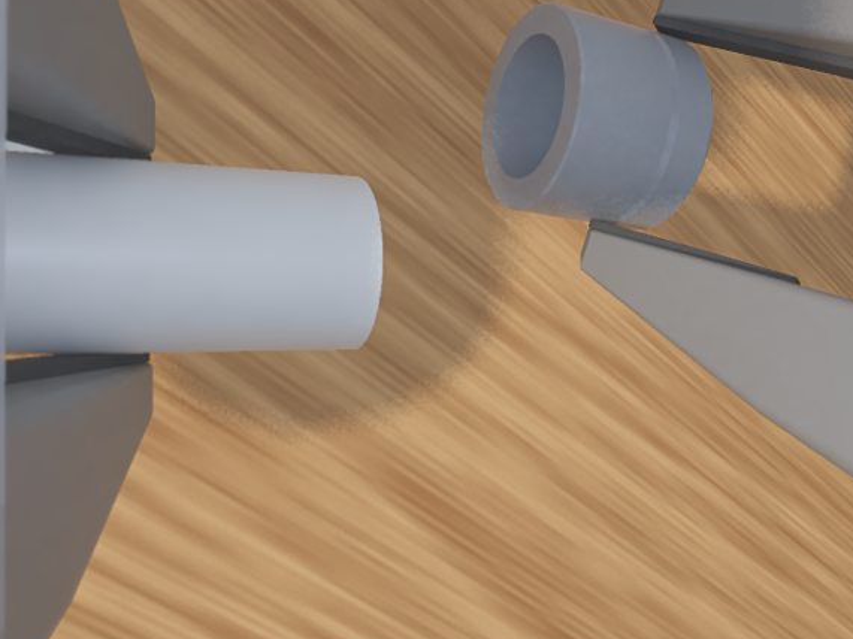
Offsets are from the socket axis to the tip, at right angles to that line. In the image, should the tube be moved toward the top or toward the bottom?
Top
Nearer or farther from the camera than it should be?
nearer
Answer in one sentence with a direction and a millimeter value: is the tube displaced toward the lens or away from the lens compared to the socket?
It is displaced 19.4 mm toward the lens.
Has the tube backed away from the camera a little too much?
No
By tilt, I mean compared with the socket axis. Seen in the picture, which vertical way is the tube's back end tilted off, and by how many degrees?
Down, 5.1°
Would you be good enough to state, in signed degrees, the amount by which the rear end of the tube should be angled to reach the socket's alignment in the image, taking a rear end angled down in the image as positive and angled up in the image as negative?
-5.1°
